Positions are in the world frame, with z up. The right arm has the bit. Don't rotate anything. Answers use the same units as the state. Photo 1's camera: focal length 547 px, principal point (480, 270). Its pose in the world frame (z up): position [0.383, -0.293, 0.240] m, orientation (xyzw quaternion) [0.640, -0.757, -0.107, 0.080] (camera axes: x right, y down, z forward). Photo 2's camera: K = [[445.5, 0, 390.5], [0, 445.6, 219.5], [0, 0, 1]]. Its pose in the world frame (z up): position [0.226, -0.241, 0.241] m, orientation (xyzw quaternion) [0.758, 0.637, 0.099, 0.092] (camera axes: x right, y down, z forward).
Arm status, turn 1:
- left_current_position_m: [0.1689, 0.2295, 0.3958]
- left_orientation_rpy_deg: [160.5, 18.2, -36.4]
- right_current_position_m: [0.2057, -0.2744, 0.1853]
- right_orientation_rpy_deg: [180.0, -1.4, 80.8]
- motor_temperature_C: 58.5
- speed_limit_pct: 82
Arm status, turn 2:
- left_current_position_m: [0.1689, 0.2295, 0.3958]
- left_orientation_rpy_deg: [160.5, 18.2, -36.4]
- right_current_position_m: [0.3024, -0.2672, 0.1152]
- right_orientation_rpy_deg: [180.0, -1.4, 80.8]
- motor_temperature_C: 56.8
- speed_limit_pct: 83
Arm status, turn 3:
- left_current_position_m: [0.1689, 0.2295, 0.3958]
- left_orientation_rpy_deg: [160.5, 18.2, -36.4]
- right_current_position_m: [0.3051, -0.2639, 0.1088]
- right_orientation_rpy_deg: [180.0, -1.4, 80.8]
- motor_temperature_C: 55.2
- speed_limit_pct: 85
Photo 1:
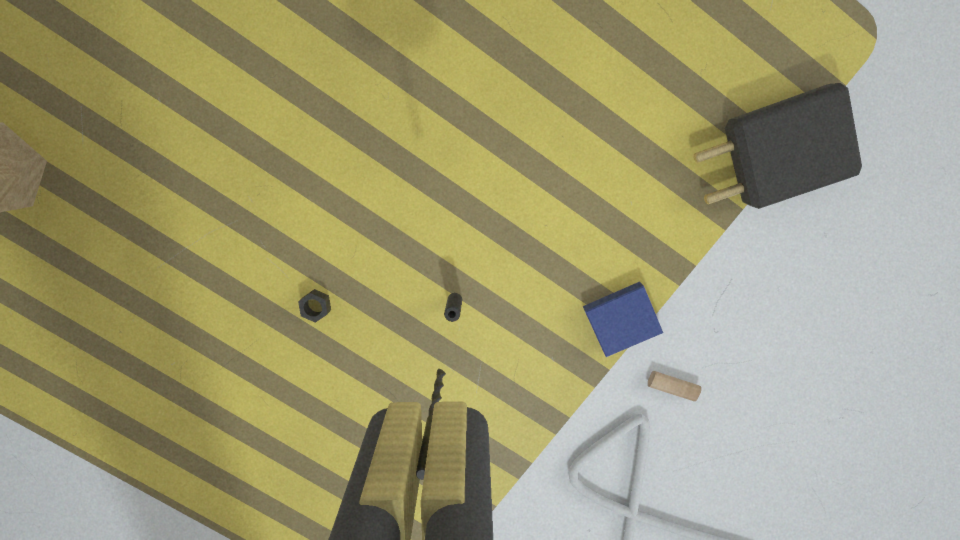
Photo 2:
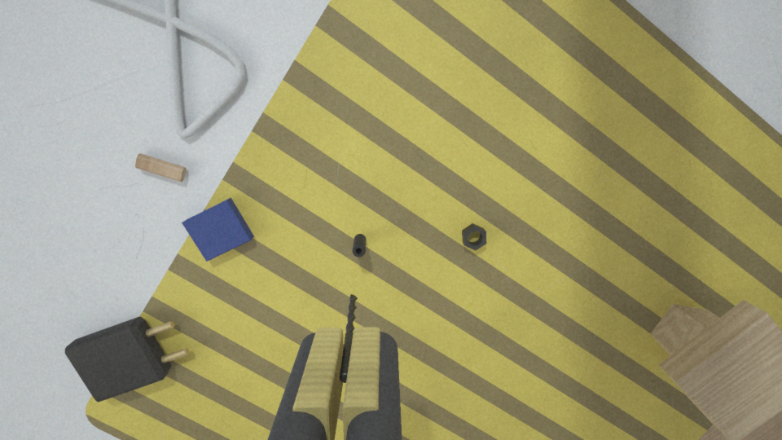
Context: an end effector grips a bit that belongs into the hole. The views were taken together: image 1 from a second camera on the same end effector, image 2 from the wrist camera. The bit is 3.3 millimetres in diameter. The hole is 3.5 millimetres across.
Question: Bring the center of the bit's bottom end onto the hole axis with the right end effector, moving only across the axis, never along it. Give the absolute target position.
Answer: [0.3051, -0.2638, 0.1088]
